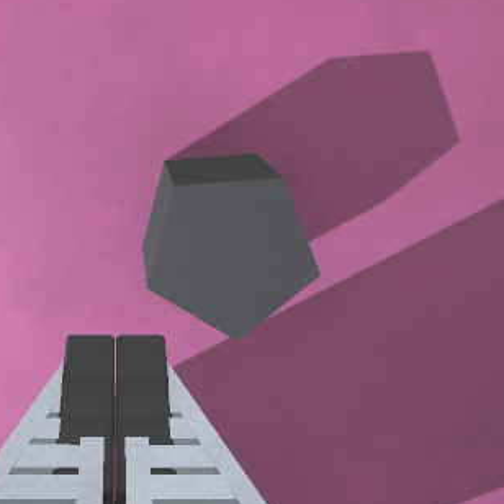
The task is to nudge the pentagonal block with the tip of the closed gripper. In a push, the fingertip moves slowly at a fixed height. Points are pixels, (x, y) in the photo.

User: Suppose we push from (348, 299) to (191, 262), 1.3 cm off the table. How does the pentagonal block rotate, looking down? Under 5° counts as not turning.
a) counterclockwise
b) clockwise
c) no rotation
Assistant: b

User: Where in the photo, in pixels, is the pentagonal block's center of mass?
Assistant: (222, 234)

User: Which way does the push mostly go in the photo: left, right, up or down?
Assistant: left
